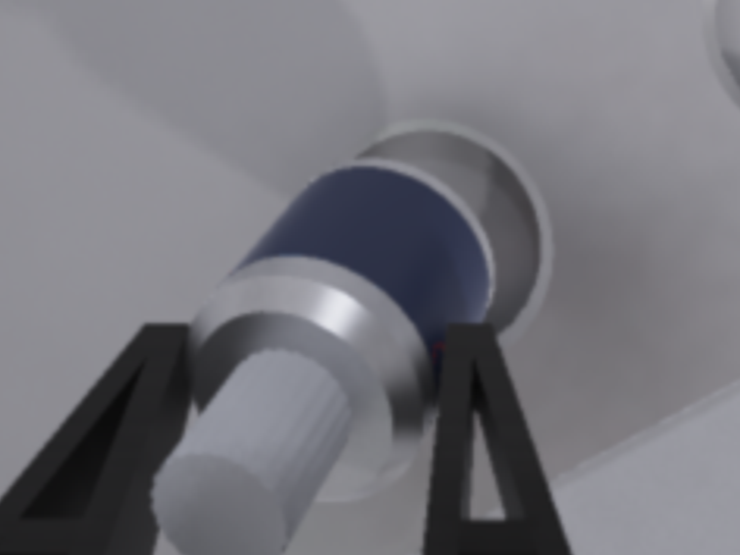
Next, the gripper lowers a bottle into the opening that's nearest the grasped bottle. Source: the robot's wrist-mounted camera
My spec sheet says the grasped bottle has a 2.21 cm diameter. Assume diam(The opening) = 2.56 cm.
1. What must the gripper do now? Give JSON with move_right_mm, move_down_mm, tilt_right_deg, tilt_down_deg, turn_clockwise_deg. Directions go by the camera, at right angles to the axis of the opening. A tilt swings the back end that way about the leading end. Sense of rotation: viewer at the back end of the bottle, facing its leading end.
{"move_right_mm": 0.1, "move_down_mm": 3.8, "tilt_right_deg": 7, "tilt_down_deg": -16, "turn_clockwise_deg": 0}
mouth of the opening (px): (427, 246)
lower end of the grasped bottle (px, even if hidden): (396, 248)
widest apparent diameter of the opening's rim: 230 px
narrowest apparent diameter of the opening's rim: 219 px
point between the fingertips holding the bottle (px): (321, 347)
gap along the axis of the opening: 13.6 mm
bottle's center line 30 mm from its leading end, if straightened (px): (297, 364)
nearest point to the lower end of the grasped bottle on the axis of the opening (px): (397, 285)
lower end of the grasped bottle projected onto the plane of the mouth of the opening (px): (426, 211)
